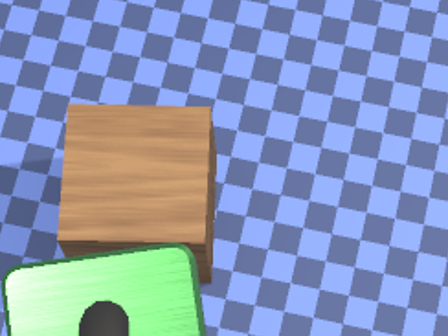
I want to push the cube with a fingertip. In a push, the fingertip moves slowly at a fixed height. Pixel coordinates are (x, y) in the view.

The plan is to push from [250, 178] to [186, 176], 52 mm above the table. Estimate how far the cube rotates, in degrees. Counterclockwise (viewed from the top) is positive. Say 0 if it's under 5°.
0
